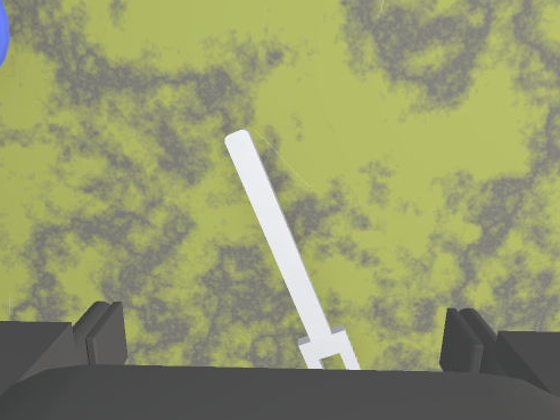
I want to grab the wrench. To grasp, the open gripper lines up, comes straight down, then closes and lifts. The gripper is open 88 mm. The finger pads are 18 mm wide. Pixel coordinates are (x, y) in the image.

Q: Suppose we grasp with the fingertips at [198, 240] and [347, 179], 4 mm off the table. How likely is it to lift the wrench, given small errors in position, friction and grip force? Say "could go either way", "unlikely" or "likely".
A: likely
